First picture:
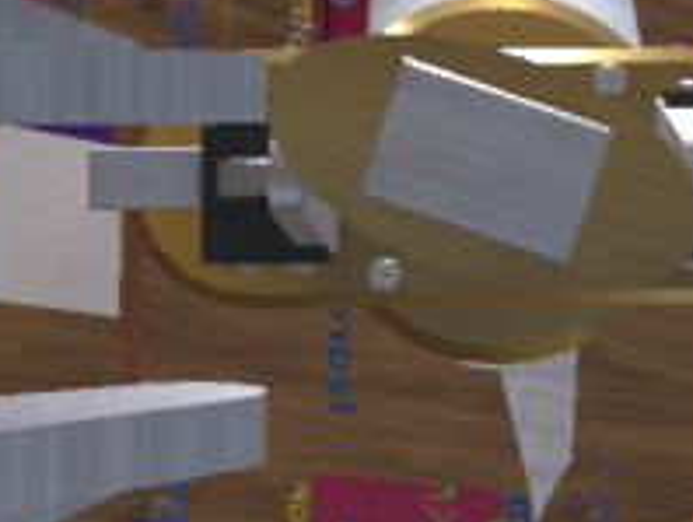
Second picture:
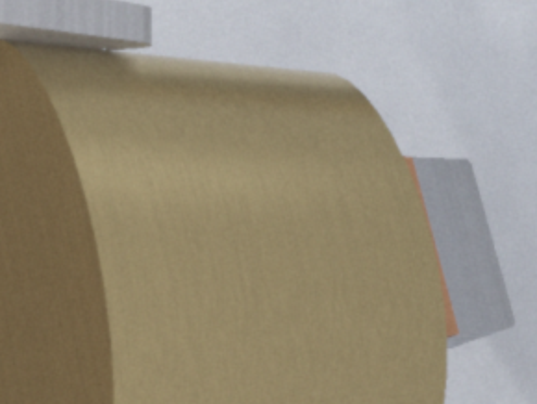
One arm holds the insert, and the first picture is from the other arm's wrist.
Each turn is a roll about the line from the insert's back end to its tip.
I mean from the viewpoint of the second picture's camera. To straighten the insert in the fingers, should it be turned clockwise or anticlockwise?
clockwise
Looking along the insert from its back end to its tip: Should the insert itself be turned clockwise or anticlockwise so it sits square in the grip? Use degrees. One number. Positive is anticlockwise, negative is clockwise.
-19
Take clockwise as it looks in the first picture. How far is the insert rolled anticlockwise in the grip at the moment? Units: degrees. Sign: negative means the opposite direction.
-19
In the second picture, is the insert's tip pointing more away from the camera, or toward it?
away
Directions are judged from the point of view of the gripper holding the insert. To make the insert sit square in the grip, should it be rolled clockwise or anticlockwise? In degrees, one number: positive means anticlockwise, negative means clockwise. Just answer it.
-19
